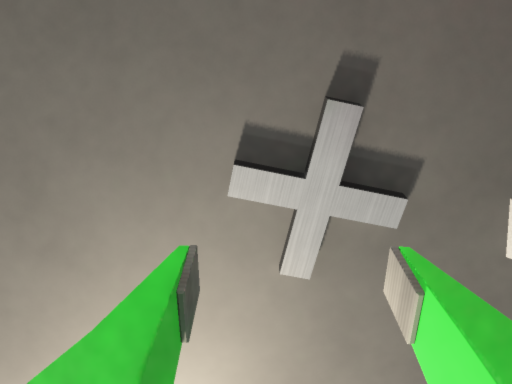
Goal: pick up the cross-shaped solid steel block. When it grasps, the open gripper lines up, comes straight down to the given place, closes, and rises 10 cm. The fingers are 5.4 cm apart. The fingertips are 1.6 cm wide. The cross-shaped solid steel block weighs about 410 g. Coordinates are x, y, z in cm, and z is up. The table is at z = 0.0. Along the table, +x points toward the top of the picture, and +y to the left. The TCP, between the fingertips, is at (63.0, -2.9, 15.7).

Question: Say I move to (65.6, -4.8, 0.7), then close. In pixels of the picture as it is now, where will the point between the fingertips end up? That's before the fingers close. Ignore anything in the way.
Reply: (306, 88)

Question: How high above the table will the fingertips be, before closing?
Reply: 0.7 cm

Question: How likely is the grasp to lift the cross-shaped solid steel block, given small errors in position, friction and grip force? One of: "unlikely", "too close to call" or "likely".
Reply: unlikely
